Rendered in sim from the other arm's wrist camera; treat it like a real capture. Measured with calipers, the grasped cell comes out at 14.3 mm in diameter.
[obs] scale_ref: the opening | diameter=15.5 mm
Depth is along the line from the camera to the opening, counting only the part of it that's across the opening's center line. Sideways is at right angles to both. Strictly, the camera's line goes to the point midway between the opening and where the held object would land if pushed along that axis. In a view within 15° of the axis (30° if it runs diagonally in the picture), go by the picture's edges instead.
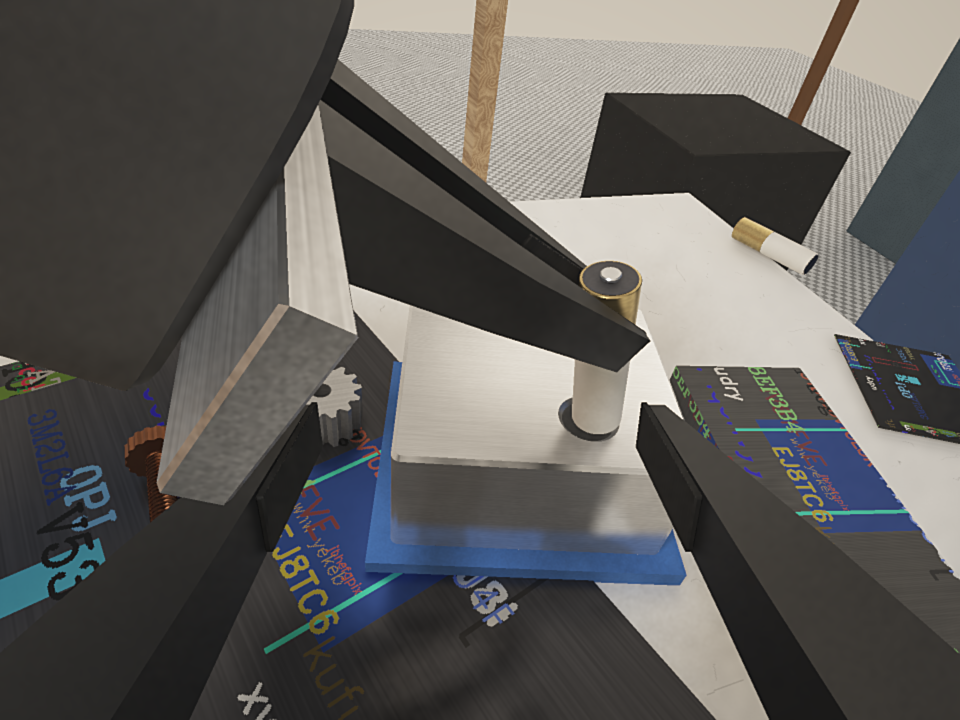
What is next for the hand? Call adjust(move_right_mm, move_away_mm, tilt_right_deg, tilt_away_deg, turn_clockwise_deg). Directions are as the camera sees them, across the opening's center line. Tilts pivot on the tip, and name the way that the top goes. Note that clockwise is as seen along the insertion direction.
adjust(-1.9, -0.1, 8, 8, 0)
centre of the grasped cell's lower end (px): (596, 415)
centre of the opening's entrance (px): (588, 418)
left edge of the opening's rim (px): (563, 409)
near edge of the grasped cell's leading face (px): (590, 434)
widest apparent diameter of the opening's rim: 53 px
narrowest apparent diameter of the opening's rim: 36 px
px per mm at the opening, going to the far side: 2.3
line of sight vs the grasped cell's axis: 40°
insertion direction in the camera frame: [-0.11, 0.74, 0.66]
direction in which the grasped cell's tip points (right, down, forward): [0.08, 0.70, 0.71]
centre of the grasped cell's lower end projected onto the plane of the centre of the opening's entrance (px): (594, 419)
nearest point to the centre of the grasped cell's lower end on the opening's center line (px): (590, 413)
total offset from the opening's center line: 1.9 mm
